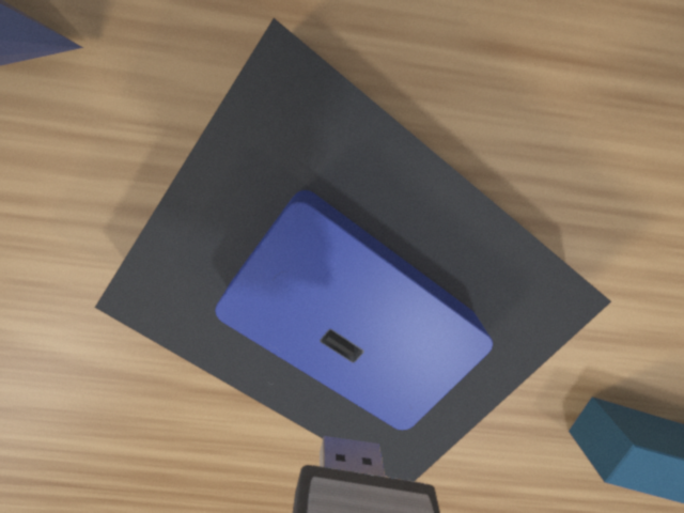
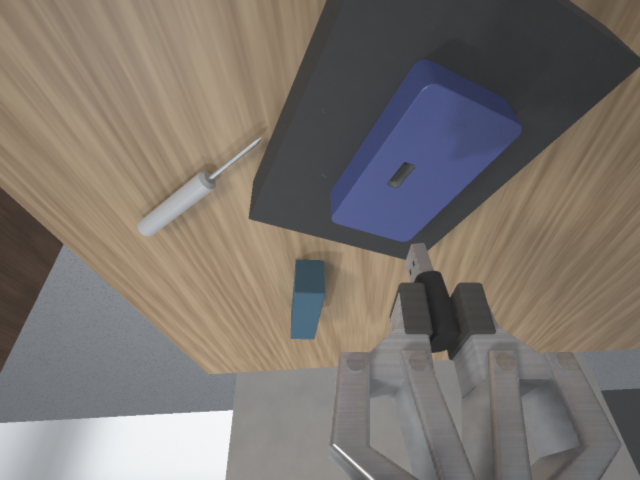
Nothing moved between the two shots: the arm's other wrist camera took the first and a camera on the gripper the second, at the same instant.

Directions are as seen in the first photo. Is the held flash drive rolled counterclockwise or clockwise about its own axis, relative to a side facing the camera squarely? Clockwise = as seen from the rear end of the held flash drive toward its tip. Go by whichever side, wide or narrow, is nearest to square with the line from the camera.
clockwise
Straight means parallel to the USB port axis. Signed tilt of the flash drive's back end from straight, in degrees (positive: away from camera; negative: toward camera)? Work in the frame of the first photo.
-5°
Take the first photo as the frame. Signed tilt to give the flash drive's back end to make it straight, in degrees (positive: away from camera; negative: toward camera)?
+5°
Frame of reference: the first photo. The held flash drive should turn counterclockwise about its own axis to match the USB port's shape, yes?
no
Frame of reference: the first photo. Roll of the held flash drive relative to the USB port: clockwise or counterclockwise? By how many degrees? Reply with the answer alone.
25° counterclockwise
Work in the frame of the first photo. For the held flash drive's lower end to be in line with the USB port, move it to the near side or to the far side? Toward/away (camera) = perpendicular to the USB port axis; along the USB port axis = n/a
near side
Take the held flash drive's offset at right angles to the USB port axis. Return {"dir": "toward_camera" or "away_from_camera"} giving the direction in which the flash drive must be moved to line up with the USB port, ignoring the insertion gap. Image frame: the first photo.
{"dir": "toward_camera"}
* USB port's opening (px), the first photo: (342, 346)
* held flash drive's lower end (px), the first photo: (349, 447)
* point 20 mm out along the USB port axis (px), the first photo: (342, 391)
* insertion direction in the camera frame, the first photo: [-0.02, -0.35, 0.94]
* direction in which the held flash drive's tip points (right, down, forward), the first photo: [-0.06, -0.27, 0.96]
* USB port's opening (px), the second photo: (400, 175)
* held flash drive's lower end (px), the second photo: (414, 253)
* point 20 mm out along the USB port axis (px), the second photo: (409, 213)
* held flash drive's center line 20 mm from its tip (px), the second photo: (431, 306)
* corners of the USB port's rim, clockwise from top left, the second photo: (404, 162), (415, 166), (397, 187), (386, 184)
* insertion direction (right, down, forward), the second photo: [-0.03, -0.81, 0.59]
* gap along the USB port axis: 36.6 mm
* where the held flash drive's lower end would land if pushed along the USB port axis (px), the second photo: (398, 178)
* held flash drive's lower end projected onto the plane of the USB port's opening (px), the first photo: (346, 349)
